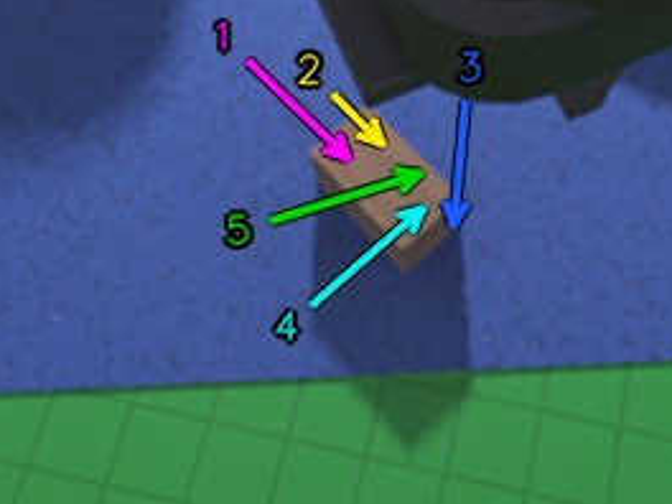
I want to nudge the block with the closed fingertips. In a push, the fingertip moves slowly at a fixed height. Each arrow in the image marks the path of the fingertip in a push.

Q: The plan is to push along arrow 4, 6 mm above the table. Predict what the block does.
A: It slides, and turns counterclockwise by about 50° (seen from above).
